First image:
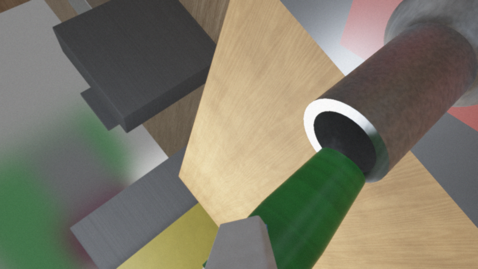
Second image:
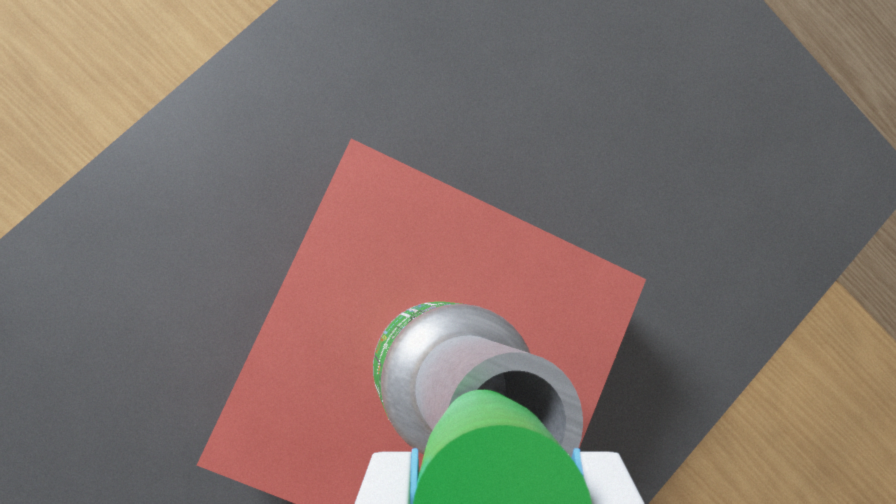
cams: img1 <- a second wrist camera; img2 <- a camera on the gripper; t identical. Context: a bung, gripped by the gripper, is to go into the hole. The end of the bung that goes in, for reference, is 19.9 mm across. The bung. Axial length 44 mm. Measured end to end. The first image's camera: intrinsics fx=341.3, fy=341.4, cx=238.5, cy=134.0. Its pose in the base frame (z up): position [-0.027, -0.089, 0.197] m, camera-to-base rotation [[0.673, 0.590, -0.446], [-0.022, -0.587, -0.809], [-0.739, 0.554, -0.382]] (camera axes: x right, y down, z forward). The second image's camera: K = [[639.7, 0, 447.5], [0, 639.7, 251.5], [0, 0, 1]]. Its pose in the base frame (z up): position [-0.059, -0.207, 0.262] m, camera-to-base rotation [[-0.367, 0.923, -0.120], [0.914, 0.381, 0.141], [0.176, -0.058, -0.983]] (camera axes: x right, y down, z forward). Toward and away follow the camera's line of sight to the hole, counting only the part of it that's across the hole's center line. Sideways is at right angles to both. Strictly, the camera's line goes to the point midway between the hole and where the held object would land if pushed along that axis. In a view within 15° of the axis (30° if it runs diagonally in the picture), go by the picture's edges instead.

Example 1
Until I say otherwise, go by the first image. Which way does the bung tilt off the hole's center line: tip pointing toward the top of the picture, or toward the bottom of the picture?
Up
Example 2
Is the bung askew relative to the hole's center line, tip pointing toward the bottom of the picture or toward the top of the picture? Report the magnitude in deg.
Up, 6.2°
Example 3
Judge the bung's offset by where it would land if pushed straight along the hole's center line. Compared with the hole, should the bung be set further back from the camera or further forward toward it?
Further forward
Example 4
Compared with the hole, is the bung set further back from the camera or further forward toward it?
Further back
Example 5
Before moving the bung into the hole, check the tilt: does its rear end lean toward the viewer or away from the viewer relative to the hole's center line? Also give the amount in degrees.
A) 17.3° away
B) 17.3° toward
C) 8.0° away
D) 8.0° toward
C
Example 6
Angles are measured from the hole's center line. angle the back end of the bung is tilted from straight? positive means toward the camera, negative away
-8.0°
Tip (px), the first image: [341, 167]
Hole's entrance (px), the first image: [342, 142]
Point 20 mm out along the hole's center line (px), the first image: [291, 188]
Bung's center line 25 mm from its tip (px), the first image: [283, 236]
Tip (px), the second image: [482, 430]
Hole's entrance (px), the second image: [515, 423]
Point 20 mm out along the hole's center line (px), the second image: [550, 449]
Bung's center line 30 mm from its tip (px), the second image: [493, 480]
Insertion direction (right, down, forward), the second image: [-0.18, 0.06, 0.98]
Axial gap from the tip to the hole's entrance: 2.4 mm
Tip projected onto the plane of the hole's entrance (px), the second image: [479, 428]
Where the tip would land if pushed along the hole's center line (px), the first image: [346, 162]
